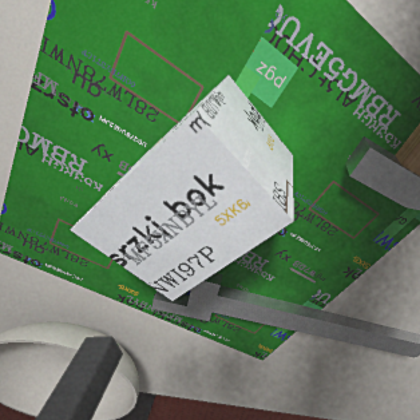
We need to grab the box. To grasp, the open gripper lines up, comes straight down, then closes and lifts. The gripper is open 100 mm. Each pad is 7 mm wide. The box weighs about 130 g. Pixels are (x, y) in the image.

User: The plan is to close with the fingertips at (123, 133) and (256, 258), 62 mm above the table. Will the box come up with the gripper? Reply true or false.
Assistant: true
